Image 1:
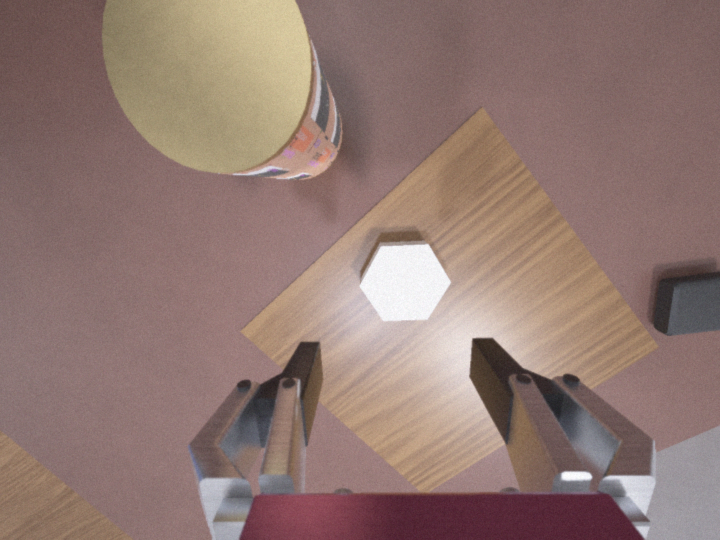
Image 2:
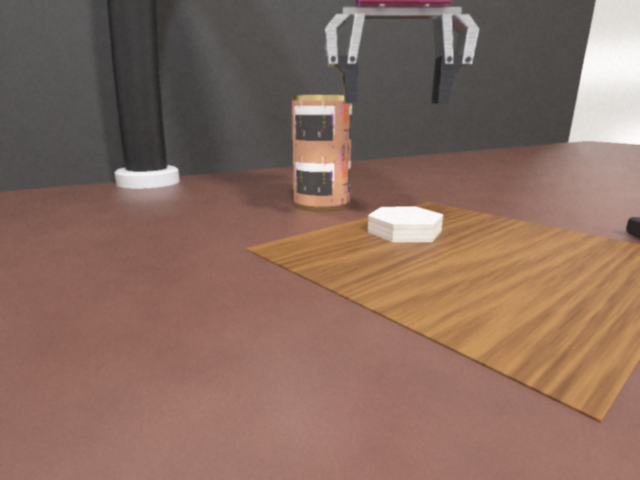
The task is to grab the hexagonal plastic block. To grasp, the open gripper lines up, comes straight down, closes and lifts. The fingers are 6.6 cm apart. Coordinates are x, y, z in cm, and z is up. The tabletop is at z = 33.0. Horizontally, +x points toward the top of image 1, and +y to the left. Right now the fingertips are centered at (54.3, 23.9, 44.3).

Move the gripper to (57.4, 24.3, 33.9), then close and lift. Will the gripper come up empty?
Yes.

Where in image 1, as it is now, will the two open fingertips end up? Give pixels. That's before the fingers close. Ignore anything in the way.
(336, 247) and (423, 244)
